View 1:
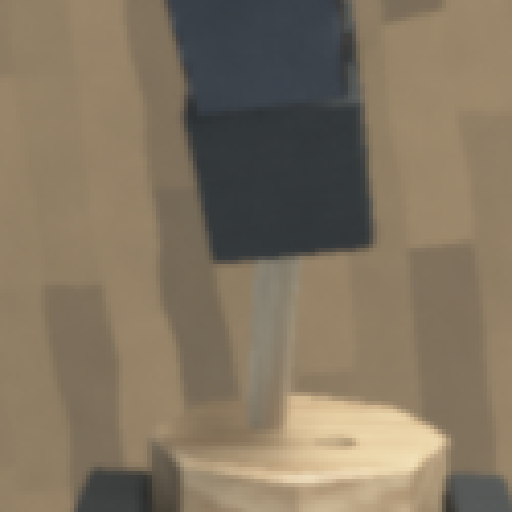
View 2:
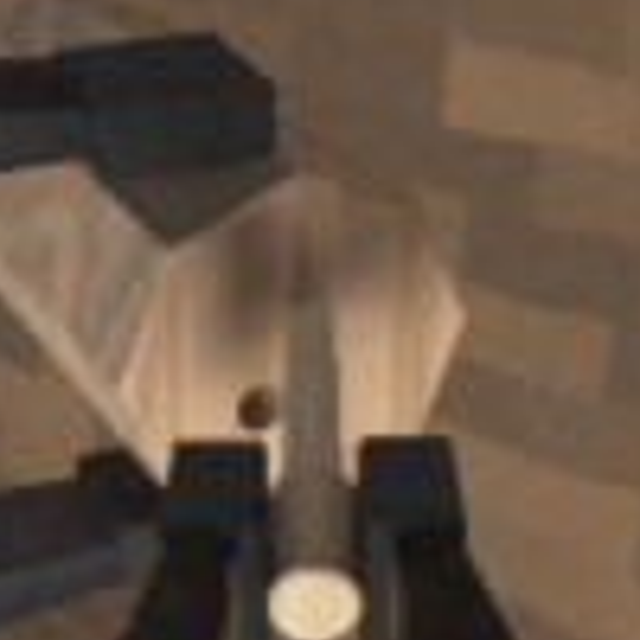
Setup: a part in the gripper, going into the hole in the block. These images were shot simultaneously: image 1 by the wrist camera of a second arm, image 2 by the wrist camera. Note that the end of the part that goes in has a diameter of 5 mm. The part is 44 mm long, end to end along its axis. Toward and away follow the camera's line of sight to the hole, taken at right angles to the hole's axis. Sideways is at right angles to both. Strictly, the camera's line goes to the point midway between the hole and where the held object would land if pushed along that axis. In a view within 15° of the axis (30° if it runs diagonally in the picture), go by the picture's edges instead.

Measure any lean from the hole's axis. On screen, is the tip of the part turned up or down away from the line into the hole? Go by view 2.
up
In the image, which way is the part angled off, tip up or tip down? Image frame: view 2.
Tip up
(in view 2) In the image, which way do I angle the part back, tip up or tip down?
Tip down
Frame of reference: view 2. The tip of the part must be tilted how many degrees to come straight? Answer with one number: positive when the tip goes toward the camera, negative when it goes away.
+15°
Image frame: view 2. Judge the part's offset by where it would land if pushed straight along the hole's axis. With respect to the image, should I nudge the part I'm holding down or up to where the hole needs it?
down
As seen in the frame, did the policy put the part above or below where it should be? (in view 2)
Above
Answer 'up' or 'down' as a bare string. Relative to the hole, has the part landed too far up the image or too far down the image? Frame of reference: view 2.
up
